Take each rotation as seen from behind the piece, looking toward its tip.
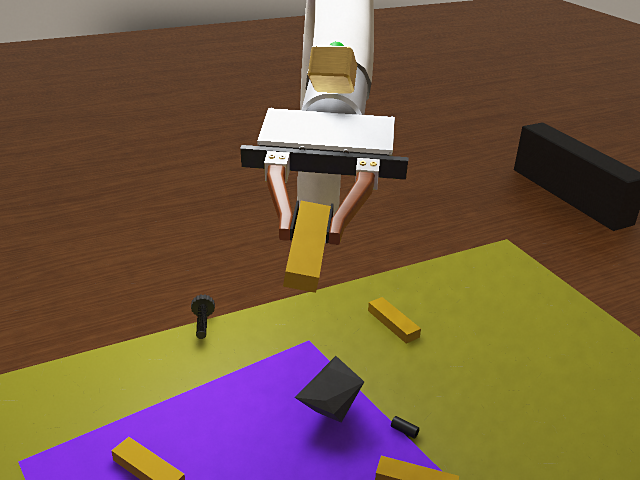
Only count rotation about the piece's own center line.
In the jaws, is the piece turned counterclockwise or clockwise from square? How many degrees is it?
Counterclockwise, 8°

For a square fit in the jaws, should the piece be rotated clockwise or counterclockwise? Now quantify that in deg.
Clockwise, 8°
